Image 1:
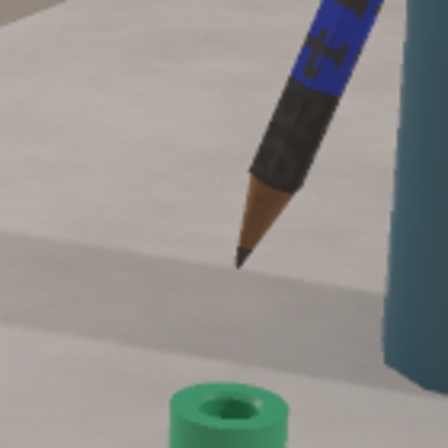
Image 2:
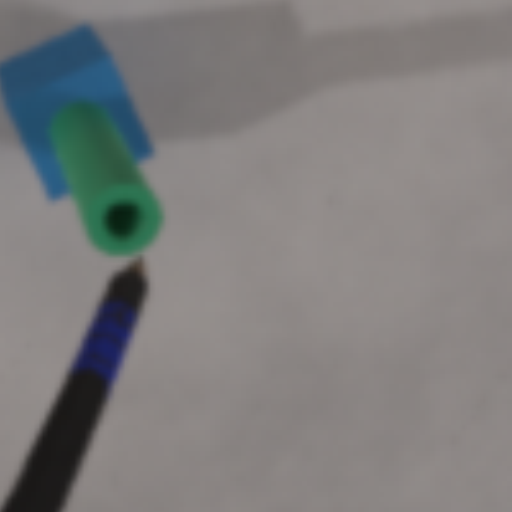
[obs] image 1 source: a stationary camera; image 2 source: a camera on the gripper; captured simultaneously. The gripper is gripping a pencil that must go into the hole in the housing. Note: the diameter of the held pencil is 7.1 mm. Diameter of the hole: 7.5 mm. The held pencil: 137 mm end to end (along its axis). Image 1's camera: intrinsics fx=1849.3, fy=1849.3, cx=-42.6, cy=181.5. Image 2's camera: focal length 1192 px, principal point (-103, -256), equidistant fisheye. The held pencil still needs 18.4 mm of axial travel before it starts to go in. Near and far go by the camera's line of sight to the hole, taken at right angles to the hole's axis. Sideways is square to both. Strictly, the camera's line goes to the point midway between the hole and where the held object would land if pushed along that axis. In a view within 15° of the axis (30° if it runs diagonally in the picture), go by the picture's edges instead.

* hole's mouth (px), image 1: (229, 405)
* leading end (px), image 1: (237, 267)
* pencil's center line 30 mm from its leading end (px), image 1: (332, 46)
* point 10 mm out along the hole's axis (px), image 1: (233, 330)
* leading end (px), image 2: (141, 257)
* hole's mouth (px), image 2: (123, 220)
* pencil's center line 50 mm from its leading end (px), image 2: (82, 399)
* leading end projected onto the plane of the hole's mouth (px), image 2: (123, 220)
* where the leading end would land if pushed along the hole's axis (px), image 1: (229, 405)

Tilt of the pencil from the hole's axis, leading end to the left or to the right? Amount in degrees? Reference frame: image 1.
left, 18.9°

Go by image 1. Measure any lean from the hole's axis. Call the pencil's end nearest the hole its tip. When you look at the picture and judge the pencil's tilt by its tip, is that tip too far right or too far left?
The tip is too far left.

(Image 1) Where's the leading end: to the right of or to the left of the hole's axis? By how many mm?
right, 0.1 mm

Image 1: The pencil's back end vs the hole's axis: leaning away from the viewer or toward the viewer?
toward

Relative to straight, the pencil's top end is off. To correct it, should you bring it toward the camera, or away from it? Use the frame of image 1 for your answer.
away
